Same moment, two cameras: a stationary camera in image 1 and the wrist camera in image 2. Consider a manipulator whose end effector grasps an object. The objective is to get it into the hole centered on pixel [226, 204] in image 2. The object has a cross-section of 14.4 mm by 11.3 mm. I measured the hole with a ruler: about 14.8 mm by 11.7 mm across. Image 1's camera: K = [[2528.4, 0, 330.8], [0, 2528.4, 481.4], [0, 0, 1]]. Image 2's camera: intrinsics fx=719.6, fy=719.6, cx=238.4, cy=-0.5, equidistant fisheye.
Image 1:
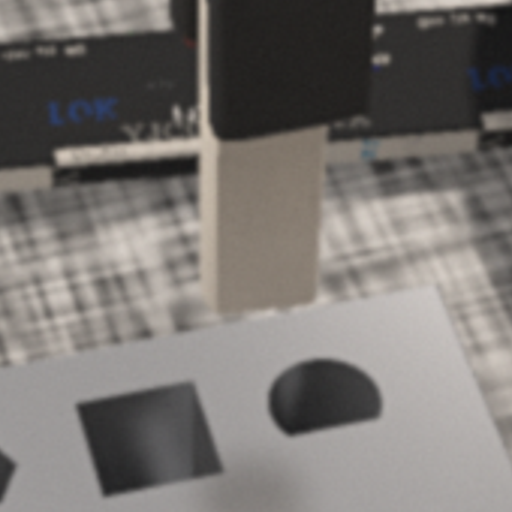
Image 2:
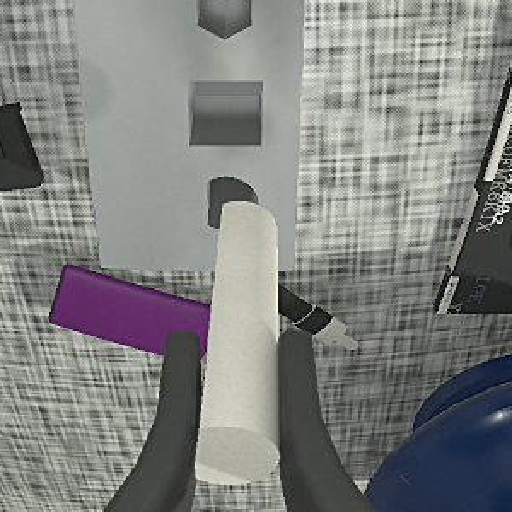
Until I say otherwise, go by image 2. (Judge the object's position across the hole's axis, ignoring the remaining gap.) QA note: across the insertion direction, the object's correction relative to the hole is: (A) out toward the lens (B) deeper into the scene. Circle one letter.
B

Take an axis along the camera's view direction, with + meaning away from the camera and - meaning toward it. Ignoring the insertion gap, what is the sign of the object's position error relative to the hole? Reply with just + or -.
-

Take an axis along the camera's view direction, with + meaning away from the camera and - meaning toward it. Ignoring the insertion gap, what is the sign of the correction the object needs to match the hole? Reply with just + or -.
+

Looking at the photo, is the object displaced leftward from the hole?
No

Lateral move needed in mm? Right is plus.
-3.1 mm

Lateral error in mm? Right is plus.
3.1 mm

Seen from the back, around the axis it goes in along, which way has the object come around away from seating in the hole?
Clockwise

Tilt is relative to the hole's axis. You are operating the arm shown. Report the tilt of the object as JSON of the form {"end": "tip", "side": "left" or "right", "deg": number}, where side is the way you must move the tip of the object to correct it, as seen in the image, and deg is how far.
{"end": "tip", "side": "left", "deg": 2.1}

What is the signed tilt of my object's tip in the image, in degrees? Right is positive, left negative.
2.1°
